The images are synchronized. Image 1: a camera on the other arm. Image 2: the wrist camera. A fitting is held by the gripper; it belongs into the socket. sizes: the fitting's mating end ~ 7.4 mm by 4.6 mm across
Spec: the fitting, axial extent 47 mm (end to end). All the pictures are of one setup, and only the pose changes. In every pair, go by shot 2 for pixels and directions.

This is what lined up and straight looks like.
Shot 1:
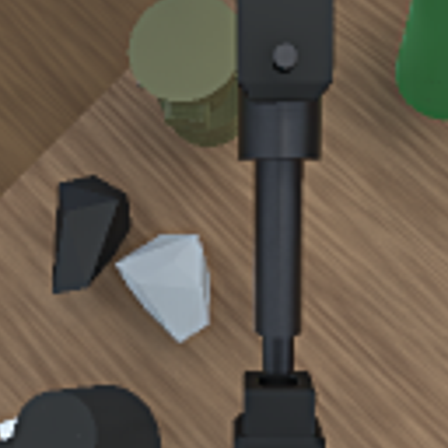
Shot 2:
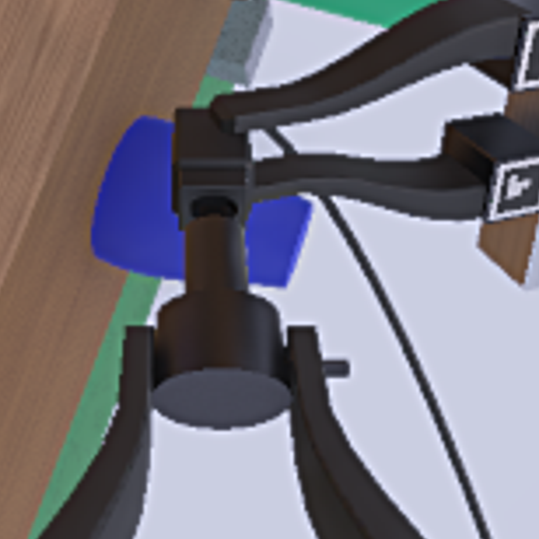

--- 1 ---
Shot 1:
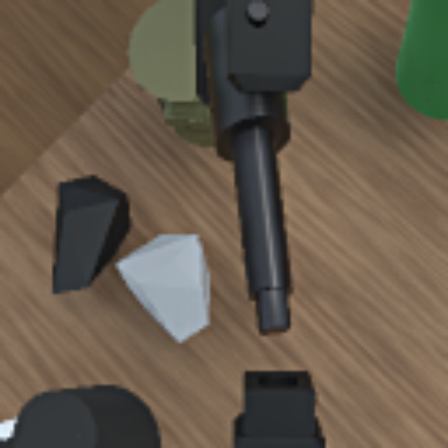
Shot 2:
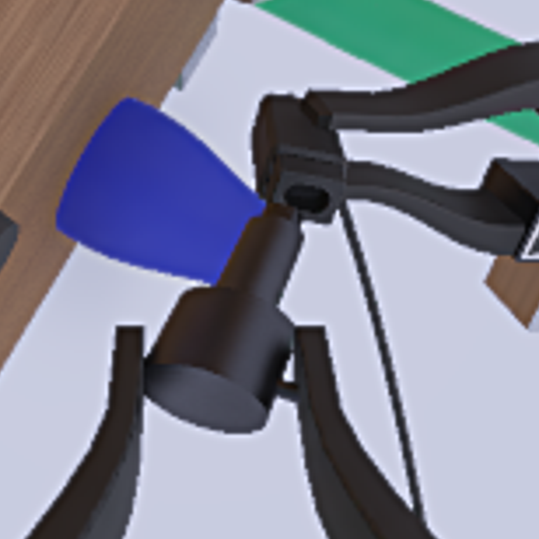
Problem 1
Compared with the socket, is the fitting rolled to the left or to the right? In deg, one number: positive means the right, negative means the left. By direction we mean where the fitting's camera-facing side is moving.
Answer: -7
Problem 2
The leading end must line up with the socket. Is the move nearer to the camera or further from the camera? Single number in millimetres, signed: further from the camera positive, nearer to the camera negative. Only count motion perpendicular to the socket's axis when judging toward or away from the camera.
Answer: 1.9
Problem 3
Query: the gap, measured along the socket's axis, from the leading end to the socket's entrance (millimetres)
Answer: 6.5 mm
